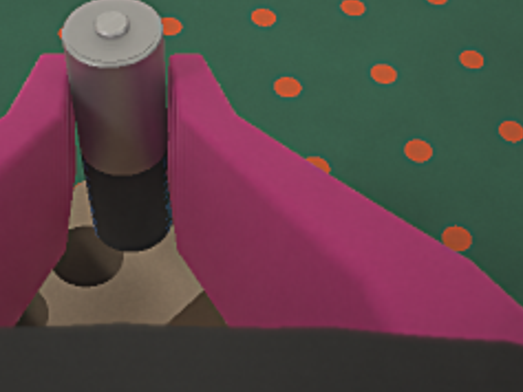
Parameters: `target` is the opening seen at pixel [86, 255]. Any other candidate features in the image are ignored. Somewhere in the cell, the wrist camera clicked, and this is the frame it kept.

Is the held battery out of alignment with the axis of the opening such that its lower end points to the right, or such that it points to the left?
right
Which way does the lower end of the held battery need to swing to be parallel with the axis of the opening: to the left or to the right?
left
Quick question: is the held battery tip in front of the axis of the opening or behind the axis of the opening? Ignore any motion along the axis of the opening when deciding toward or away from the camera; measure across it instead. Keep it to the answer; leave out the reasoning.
in front
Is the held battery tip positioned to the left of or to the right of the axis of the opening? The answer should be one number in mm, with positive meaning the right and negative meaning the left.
8.9
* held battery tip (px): [132, 220]
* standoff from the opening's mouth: 17.1 mm
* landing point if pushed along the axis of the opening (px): [131, 265]
